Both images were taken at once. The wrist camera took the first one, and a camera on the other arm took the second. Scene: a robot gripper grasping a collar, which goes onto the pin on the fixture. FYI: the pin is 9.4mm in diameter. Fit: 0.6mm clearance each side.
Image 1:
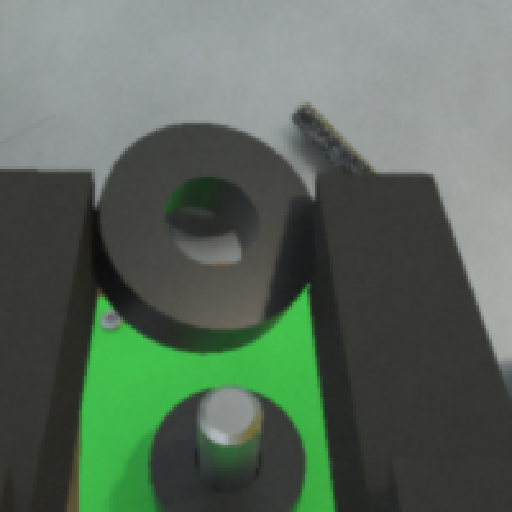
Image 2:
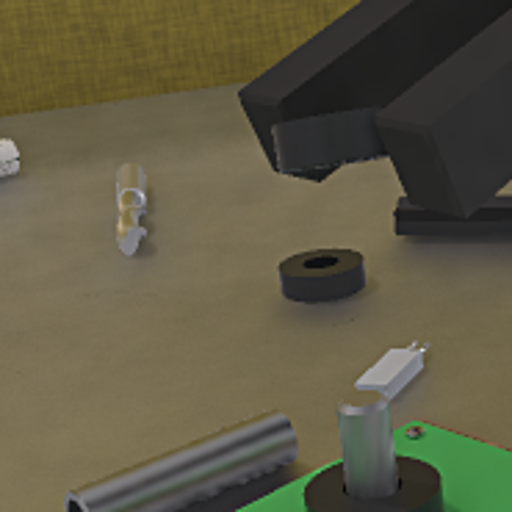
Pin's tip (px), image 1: (230, 410)
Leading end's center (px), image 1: (196, 249)
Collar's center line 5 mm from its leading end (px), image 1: (206, 230)
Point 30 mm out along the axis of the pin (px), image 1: (236, 303)
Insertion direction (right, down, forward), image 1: [-0.03, 0.68, 0.73]
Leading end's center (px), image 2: (354, 161)
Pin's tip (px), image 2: (361, 398)
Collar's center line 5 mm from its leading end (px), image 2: (350, 131)
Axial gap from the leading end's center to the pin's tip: 43.2 mm
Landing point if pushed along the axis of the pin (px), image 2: (383, 403)
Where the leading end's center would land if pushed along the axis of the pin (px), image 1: (195, 416)
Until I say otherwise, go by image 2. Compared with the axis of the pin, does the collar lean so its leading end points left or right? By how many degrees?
Right, 2°
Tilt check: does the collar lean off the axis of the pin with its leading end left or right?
Right
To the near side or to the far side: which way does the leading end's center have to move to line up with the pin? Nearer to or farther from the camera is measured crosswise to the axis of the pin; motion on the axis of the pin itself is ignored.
Far side
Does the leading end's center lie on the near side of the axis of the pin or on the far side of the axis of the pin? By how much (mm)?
Near side, 3.6 mm
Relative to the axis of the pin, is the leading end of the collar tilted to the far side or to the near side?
Near side
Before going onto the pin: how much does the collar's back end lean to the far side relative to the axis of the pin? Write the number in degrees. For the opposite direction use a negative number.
16
